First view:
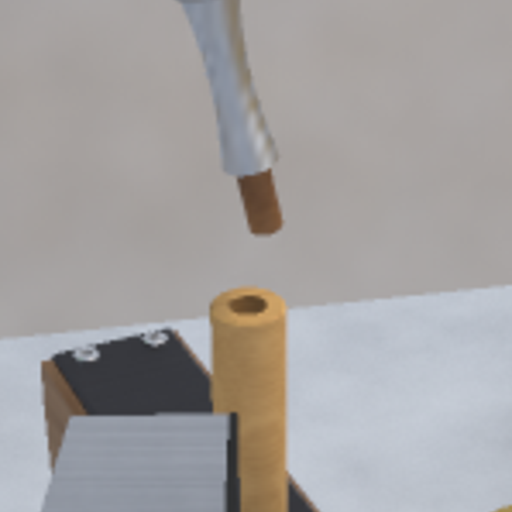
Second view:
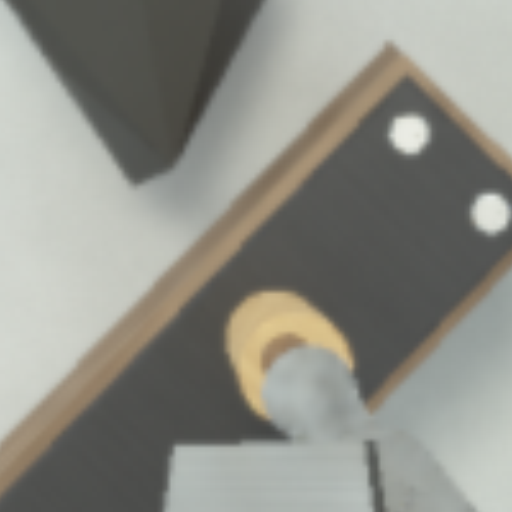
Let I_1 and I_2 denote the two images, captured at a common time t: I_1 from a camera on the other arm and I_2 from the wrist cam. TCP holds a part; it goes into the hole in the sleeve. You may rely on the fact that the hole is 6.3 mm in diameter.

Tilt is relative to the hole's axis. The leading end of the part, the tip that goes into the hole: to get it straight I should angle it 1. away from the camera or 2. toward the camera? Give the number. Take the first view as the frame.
2
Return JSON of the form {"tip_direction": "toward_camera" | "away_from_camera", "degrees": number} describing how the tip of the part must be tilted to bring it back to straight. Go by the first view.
{"tip_direction": "toward_camera", "degrees": 2.8}
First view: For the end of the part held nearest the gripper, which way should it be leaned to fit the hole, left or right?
right
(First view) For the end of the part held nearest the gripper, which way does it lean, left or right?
left
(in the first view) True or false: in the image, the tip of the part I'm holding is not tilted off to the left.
True
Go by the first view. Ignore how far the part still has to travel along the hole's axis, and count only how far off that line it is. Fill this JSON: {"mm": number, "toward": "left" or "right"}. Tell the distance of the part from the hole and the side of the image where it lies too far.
{"mm": 3.1, "toward": "right"}
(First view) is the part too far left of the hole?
no
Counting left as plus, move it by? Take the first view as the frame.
3.1 mm
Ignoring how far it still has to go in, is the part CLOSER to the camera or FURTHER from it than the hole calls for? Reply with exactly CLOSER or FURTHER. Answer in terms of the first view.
FURTHER
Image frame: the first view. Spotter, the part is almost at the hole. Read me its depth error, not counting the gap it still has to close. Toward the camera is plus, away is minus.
-0.8 mm
